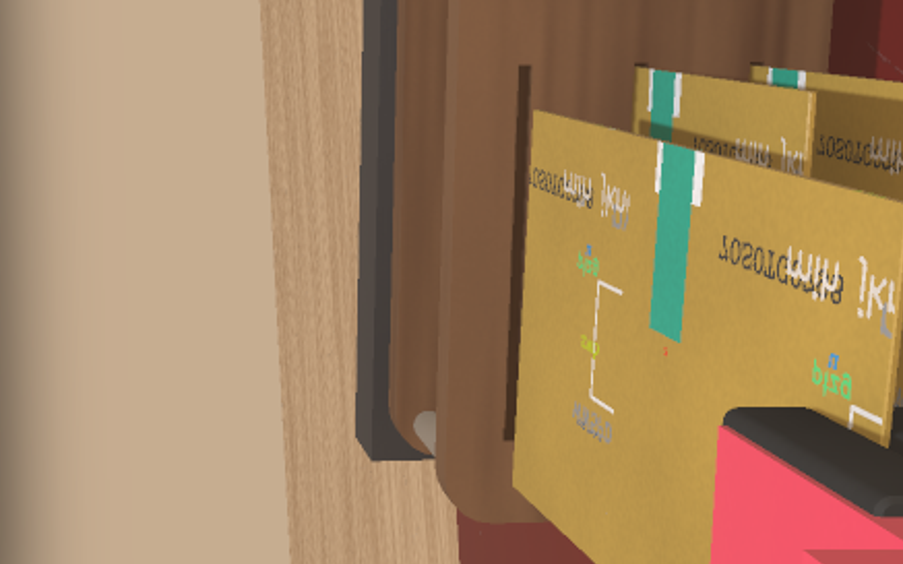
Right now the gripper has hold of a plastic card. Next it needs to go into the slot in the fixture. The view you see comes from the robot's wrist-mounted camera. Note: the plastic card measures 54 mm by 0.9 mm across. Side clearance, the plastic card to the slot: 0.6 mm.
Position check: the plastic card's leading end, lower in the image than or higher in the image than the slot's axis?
Lower

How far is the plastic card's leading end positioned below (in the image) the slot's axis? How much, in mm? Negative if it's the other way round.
+5.1

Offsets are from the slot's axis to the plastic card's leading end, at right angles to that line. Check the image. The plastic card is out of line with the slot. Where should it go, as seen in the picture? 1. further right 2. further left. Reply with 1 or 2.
1

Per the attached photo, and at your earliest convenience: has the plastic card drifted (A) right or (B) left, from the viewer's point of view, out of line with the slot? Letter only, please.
B

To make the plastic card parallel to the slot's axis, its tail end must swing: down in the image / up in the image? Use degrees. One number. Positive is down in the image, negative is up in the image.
-0.8

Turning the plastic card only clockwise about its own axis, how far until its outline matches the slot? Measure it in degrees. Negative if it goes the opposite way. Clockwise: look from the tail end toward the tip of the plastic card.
-0.7

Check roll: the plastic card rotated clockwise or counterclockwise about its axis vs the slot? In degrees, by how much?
Clockwise, 0.7°

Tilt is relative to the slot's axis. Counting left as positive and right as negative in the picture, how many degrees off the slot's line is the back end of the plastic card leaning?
-3.9°

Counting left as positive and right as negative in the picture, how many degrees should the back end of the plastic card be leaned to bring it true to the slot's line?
3.9°

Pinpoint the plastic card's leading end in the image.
x=525, y=302

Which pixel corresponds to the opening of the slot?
x=517, y=257

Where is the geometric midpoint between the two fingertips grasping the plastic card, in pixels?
x=820, y=502

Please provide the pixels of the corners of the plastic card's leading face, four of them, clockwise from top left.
x=532, y=119, x=538, y=119, x=518, y=475, x=512, y=475

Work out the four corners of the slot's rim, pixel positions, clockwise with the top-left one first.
x=517, y=66, x=532, y=66, x=517, y=439, x=503, y=439

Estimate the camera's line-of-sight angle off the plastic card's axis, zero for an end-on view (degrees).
24.0°

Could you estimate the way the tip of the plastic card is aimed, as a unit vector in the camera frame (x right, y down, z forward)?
[-0.12, -0.22, 0.97]

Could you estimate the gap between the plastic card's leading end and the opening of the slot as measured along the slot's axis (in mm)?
7.2 mm

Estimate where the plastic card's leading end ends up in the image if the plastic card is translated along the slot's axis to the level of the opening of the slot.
x=510, y=292

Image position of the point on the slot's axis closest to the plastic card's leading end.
x=532, y=266
